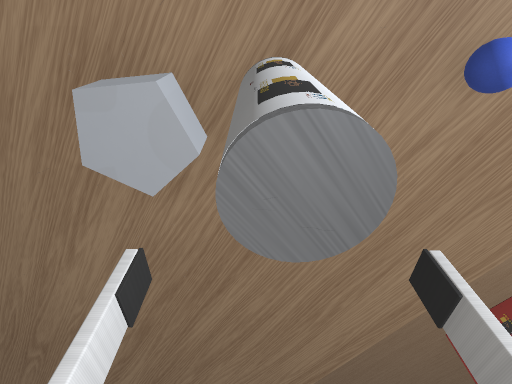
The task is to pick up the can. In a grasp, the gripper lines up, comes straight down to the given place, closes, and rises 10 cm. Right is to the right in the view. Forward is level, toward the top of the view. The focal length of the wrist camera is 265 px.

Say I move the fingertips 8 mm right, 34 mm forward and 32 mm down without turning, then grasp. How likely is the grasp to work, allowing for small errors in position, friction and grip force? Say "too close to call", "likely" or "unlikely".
likely

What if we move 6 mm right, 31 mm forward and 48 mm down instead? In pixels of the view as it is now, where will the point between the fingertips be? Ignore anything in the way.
(290, 132)

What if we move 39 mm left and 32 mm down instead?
(189, 210)
